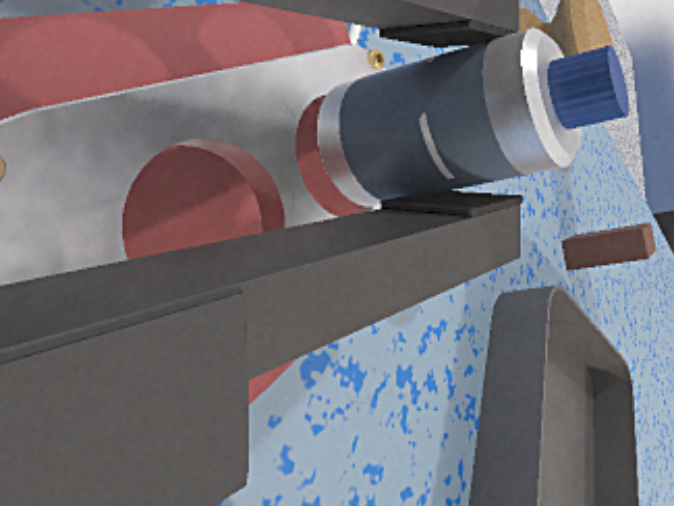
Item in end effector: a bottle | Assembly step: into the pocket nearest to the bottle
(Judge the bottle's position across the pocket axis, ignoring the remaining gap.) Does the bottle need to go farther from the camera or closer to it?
Farther from the camera, by 3.7 mm.
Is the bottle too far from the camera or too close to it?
Too close to the camera, by 3.7 mm.
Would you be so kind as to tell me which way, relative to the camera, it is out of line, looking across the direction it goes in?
Toward the camera
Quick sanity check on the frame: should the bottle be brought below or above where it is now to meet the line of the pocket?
Below
